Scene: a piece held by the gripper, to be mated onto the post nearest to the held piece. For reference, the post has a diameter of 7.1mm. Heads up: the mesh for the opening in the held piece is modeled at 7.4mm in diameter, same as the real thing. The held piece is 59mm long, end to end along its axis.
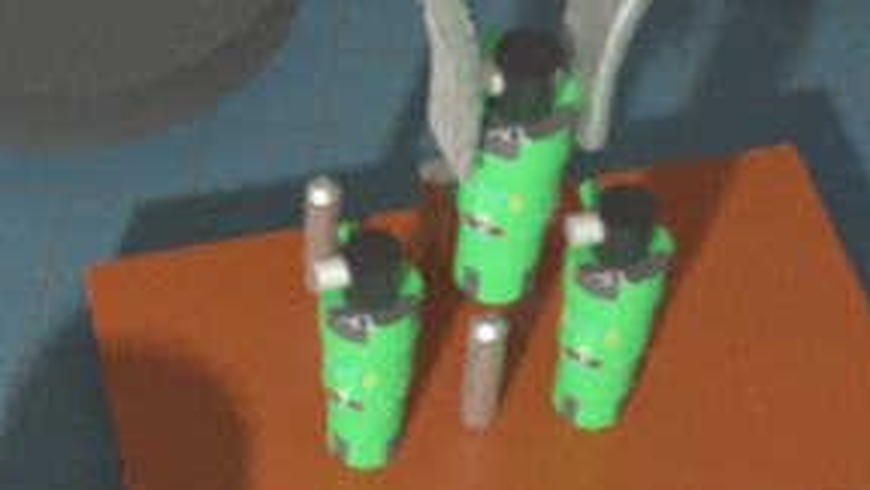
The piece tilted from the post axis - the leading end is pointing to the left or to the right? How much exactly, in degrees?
1° left
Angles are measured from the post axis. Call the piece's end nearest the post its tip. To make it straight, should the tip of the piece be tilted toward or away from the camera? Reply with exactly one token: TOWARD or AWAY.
TOWARD
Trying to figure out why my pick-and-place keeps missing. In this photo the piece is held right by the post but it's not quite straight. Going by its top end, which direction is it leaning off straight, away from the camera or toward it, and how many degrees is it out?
Toward the camera, 3°
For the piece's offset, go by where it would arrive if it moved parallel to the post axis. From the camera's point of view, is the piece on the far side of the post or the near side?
The far side
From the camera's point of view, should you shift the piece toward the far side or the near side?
The near side
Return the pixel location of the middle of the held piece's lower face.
x=495, y=271
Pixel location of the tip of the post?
x=489, y=319
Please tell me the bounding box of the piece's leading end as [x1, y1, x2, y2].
[455, 240, 535, 304]
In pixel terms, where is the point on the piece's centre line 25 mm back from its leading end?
x=508, y=186
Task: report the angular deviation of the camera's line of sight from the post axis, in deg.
39
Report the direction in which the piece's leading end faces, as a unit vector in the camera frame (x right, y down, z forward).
[0.06, 0.50, 0.86]
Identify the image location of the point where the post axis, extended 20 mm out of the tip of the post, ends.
x=497, y=251
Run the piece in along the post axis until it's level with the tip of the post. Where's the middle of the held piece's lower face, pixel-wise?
x=490, y=311
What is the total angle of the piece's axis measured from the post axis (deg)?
3
